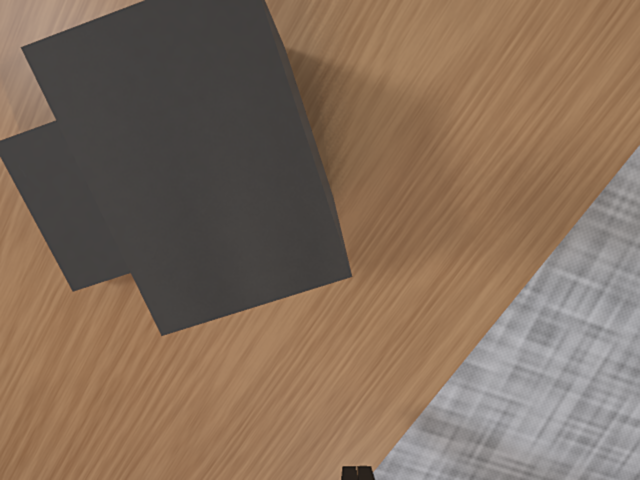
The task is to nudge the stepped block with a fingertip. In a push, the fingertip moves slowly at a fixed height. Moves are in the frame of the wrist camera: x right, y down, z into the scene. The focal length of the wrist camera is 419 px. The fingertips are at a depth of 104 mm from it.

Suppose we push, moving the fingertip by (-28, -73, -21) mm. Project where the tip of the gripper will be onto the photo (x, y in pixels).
(221, 163)

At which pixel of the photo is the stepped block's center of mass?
(208, 162)

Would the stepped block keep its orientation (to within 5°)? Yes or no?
No

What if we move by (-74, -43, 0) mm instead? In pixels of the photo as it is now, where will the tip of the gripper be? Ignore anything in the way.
(57, 296)

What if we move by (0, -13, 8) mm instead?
(353, 407)

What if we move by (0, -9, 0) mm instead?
(354, 434)

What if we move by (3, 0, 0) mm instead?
(368, 471)

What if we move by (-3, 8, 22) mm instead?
(339, 458)
